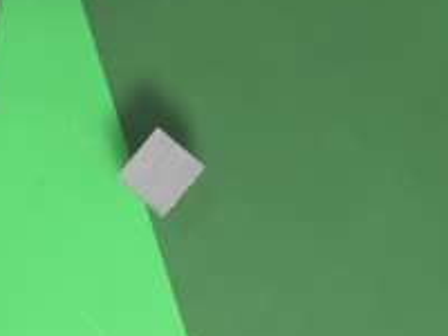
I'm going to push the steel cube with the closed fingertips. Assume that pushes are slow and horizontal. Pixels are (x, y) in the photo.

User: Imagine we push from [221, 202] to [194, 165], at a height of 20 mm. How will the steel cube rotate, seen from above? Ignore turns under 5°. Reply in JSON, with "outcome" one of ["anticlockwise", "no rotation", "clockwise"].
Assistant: {"outcome": "anticlockwise"}
